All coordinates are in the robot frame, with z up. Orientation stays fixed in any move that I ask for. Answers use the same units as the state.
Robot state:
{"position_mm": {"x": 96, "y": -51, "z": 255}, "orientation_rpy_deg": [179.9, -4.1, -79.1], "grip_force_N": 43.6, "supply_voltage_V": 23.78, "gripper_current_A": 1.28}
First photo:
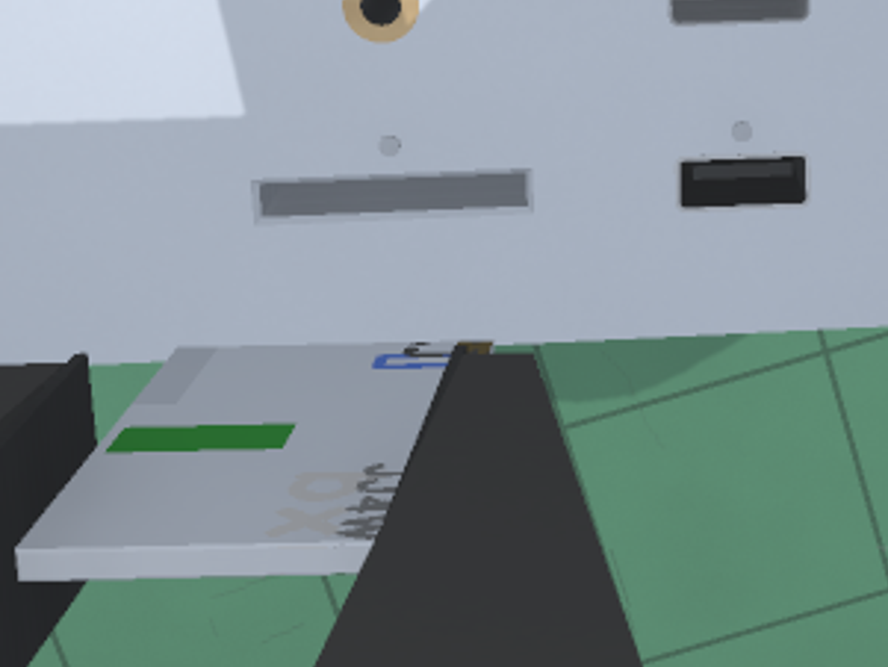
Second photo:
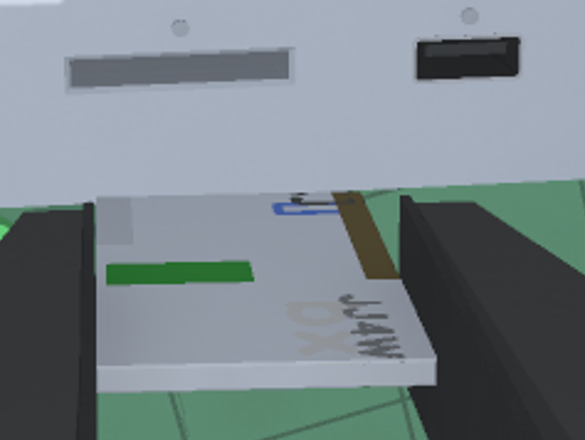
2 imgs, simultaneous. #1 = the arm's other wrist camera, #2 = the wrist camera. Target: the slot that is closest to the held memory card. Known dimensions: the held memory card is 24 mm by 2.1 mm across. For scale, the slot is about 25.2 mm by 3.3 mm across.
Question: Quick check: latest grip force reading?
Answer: 43.6 N
